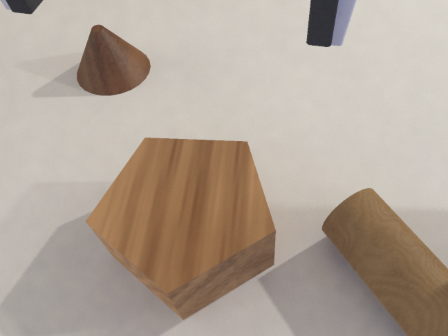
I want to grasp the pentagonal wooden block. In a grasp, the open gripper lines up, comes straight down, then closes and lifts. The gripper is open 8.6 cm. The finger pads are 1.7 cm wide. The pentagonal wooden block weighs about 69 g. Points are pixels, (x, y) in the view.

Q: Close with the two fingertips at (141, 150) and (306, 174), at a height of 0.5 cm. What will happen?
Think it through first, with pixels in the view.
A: Way in: clear.
The fingers overlap it by 2.8 cm from their tips.
They only catch its edge, so the first finger pushes it aside.
Answer: A finger catches its edge, and pushes it aside.
